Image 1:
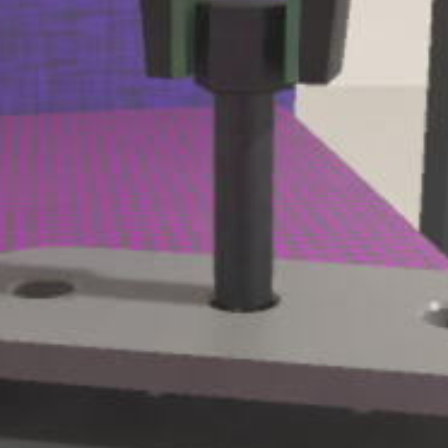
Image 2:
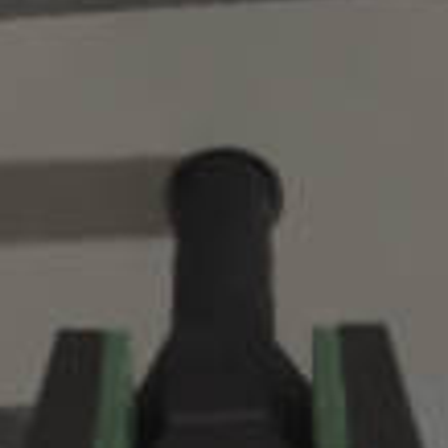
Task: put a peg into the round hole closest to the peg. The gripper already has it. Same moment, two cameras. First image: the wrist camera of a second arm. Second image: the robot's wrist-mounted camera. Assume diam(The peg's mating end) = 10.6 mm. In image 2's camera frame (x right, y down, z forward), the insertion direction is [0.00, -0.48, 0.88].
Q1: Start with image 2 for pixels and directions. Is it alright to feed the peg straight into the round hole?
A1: Yes. It's lined up and straight, so push it straight in.
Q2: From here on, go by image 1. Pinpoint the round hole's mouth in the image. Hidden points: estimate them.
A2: x=242, y=299
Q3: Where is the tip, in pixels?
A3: x=243, y=297
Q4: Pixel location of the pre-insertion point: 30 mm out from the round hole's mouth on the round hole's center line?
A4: x=244, y=135
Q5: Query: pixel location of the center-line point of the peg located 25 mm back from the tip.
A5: x=243, y=162
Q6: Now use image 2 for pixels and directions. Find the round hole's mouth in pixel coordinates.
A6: x=223, y=198
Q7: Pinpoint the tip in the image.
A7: x=223, y=196
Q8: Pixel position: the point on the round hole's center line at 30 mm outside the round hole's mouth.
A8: x=224, y=346
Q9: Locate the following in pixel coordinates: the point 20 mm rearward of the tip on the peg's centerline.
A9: x=223, y=290
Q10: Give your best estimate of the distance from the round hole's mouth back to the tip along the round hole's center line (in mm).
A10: 0
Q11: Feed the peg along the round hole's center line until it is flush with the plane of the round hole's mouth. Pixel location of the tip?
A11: x=223, y=195
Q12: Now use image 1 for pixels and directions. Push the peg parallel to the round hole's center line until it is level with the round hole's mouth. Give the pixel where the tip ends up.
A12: x=243, y=298
